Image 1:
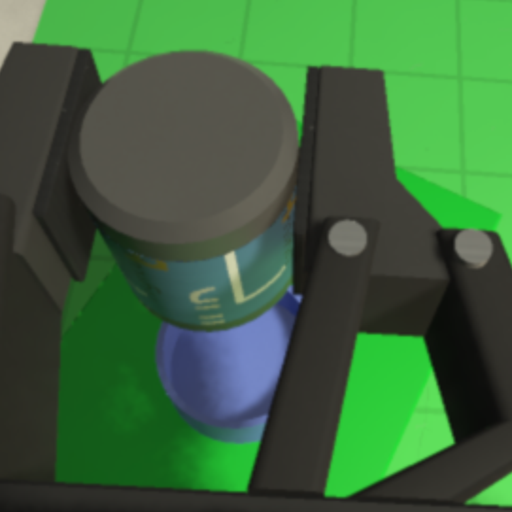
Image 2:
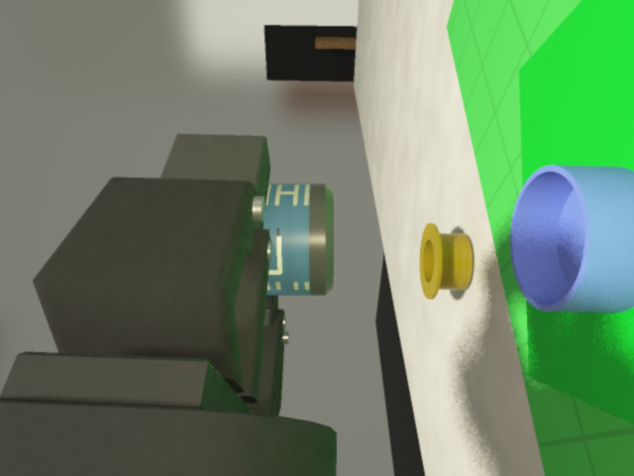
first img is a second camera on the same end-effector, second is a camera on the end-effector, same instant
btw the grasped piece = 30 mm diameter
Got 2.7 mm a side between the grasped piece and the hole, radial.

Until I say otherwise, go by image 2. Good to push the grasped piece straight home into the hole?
Yes. It's lined up and straight, so guide it straight in.
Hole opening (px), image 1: (239, 344)
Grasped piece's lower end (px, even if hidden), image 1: (214, 251)
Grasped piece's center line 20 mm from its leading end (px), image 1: (200, 198)
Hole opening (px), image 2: (542, 238)
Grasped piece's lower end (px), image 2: (333, 239)
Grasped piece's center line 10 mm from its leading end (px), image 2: (296, 239)
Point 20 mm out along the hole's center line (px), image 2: (467, 236)
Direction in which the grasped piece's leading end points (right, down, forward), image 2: [1.00, 0.00, -0.03]
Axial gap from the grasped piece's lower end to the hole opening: 0.056 m
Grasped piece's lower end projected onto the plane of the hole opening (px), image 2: (543, 244)
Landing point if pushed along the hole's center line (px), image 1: (235, 351)
